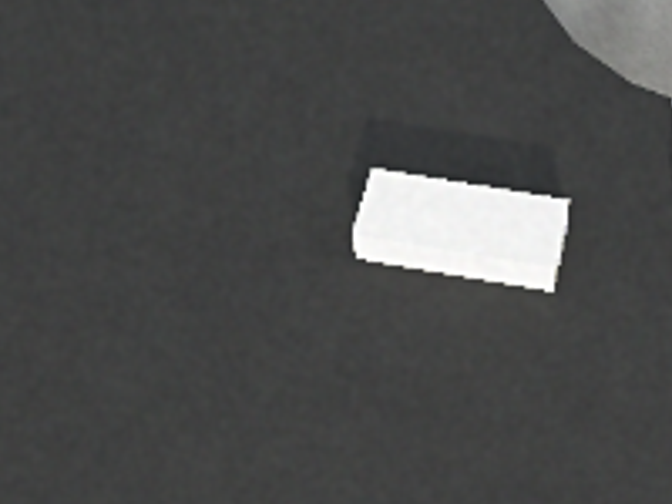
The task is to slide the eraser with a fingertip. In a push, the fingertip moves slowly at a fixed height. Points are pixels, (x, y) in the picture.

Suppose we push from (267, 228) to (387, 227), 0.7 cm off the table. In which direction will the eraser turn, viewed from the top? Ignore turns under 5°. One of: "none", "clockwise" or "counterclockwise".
none
